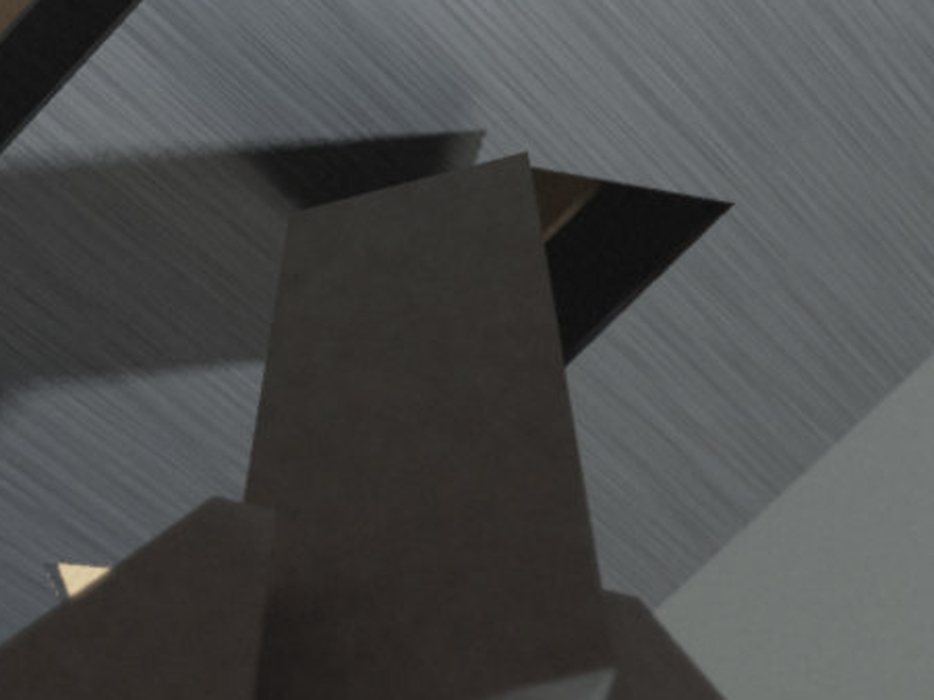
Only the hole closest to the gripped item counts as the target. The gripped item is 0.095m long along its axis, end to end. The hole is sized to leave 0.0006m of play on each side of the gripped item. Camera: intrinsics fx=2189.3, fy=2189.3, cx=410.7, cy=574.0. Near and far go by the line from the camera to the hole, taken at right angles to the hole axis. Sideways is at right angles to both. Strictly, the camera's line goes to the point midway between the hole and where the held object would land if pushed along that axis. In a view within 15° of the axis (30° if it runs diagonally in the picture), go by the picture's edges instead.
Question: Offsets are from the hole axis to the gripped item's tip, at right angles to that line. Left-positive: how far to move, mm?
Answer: -12.8 mm

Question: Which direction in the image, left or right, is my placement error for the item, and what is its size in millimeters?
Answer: Left, 12.8 mm

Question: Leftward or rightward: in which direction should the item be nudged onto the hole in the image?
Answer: Rightward

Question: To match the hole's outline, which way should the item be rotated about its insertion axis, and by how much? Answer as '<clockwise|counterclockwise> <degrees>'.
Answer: clockwise 31.1

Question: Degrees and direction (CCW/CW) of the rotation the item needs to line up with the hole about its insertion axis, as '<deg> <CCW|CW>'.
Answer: 31.1 CW

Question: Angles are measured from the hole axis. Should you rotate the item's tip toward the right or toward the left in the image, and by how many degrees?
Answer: Toward the left, 8.9°

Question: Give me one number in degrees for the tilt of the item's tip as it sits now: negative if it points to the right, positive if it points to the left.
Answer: -8.9°

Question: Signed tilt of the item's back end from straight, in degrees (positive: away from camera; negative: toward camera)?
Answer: -15.9°

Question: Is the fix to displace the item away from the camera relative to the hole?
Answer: Yes
